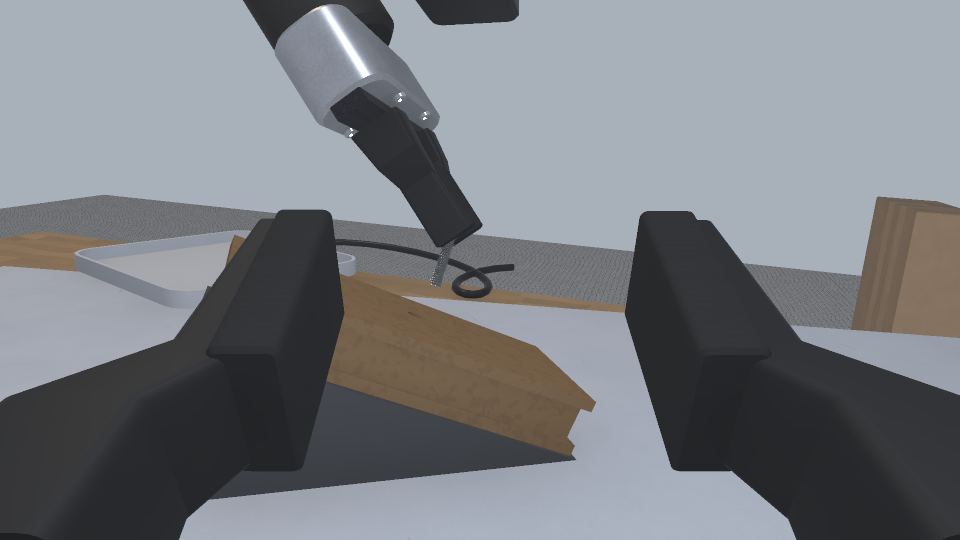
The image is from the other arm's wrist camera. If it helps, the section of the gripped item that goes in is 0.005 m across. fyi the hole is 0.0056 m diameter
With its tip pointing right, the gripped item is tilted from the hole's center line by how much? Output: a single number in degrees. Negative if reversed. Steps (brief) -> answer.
Tip at [435, 286]
10 mm back along its center line: [442, 261]
If it were straight, that would be at [445, 262]
The difference has a component of 3.0 px left
At about 2.63 px/mm, that's 3.0 / 2.63 = 1.1 mm
Its rear end leans asin(1.1 / 10) = 6° that way, so its tip points right
Answer: 6

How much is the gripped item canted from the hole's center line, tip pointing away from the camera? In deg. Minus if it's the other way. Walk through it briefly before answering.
If it were straight, the gripped item would be seen about 81° from end-on
It's seen about 87° from end-on
Its rear end leans 87 - 81 = 6° away from the camera, so its tip points toward the camera
Answer: -6
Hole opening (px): [414, 315]
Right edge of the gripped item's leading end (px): [441, 288]
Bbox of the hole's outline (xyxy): [408, 311, 421, 318]
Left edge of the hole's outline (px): [408, 312]
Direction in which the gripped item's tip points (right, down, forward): [-0.30, 0.95, 0.02]
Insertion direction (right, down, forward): [-0.41, 0.91, 0.10]
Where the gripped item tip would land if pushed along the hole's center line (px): [420, 318]
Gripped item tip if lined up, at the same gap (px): [428, 283]
